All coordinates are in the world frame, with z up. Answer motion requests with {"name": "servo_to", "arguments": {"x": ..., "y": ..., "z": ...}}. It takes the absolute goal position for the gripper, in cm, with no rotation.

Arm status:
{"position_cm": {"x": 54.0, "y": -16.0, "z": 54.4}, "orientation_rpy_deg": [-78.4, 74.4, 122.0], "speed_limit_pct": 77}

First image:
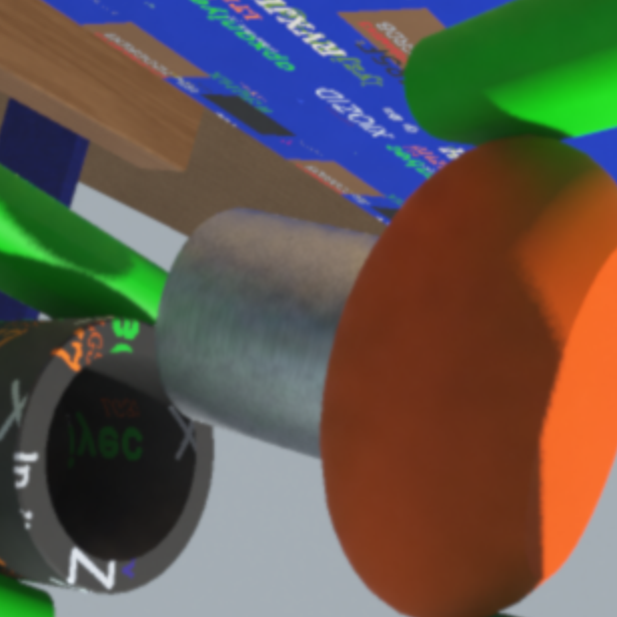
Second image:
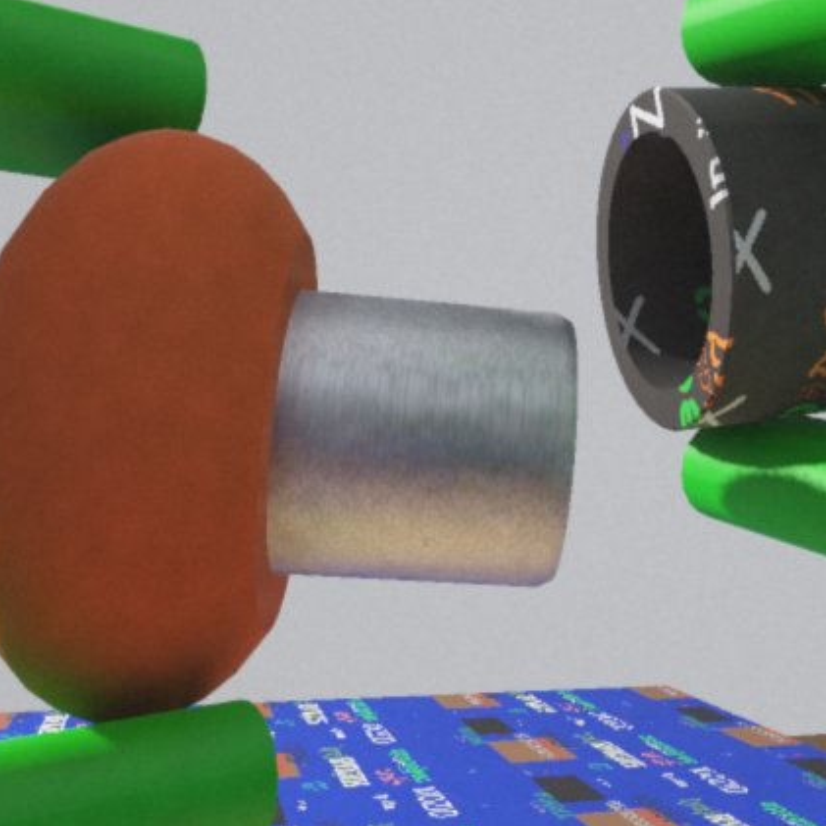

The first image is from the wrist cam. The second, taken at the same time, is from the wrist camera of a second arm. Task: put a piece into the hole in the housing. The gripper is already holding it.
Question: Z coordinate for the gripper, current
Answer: 54.4

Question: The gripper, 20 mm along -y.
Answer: {"name": "servo_to", "arguments": {"x": 54.0, "y": -18.0, "z": 54.4}}

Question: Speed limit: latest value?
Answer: 77%
